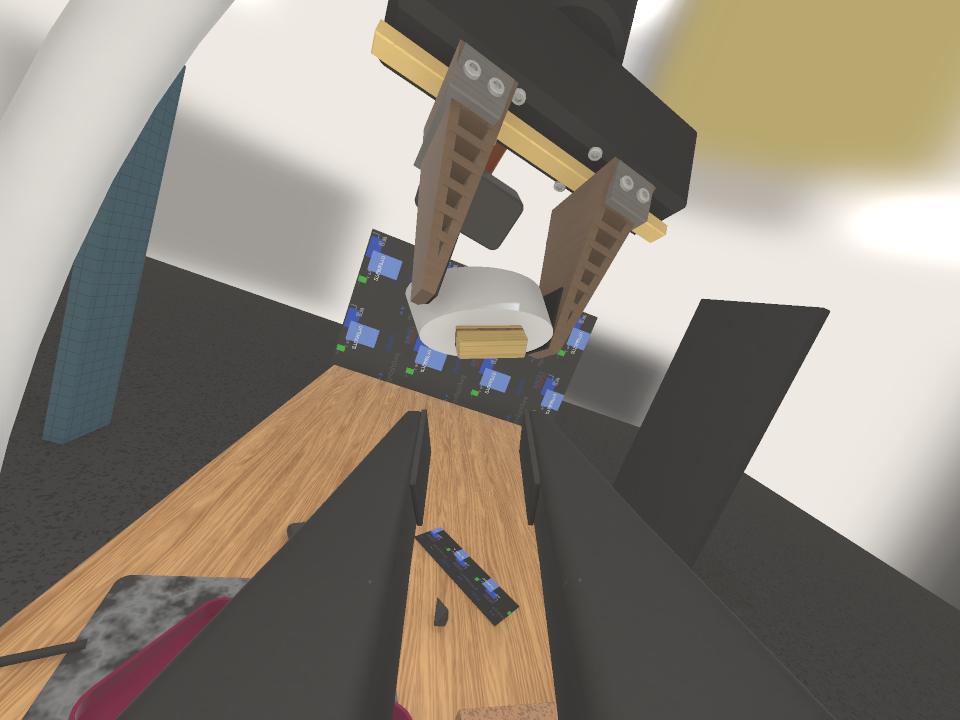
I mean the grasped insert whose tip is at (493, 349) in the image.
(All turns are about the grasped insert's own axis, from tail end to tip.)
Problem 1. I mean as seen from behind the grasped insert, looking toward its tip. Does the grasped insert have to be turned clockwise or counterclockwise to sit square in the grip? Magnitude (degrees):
counterclockwise, 25.5°
